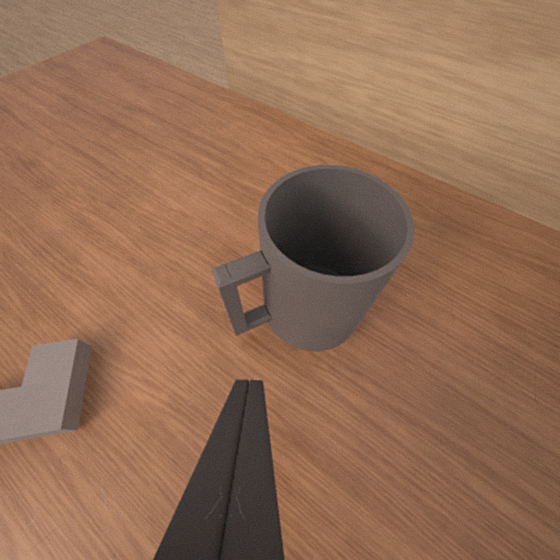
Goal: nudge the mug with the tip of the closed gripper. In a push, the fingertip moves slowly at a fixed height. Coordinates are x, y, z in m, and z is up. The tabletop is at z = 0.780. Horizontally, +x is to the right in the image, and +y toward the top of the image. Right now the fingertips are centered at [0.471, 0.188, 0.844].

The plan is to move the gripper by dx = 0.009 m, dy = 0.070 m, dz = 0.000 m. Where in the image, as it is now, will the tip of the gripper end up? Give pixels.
[270, 266]

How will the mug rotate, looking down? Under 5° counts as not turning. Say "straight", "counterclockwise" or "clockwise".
clockwise

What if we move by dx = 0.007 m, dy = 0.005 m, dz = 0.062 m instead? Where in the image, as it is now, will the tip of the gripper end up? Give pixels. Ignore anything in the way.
[256, 334]

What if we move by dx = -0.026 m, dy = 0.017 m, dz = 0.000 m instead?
[201, 350]
